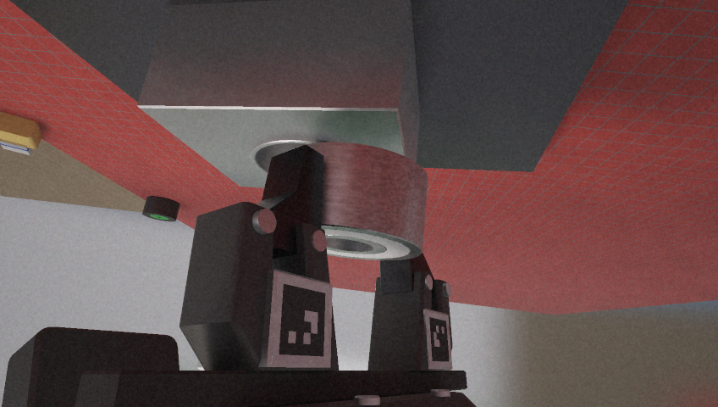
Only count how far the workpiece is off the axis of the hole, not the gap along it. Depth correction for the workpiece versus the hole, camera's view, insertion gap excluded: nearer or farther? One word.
farther

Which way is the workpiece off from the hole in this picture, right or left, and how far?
Right, 13.2 mm
